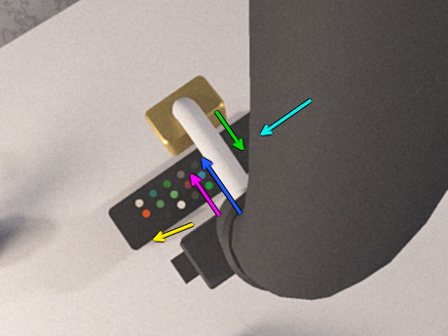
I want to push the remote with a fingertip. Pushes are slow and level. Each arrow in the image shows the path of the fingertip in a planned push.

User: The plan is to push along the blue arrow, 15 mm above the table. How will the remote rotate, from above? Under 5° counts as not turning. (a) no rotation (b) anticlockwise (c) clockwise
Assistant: b
